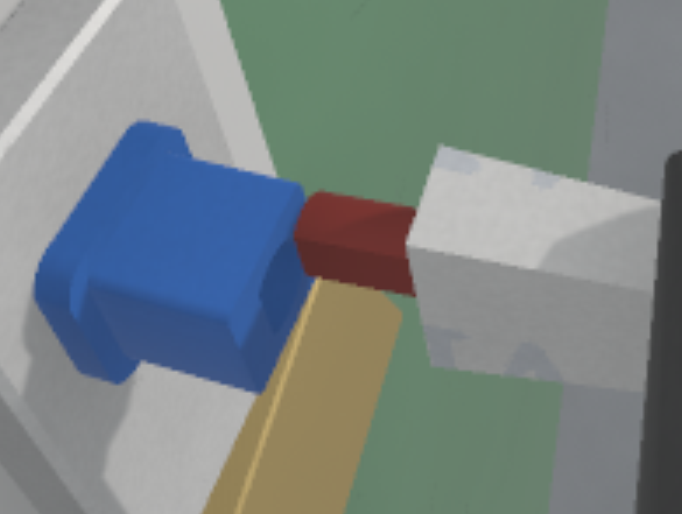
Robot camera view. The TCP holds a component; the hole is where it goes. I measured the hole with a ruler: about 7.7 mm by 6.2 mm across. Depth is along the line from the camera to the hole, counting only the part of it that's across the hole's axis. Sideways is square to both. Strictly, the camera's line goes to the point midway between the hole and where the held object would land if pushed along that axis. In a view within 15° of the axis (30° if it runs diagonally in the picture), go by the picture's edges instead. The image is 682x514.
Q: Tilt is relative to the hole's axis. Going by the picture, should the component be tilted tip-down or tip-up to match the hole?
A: tip-up
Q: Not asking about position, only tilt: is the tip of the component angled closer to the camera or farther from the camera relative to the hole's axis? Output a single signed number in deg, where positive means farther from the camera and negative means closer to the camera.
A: -2
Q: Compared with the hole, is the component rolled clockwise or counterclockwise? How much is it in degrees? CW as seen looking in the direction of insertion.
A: 0 degrees
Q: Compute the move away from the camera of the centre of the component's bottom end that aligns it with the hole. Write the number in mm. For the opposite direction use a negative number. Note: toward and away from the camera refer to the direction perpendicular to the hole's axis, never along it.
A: -1.6
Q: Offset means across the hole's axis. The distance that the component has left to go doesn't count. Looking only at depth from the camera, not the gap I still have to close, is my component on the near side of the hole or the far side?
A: It's on the far side.
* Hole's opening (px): [280, 287]
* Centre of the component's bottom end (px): [307, 234]
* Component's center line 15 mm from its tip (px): [485, 267]
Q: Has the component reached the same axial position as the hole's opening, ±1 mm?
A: Yes
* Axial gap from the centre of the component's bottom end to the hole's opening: 0.3 mm
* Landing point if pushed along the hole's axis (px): [304, 233]
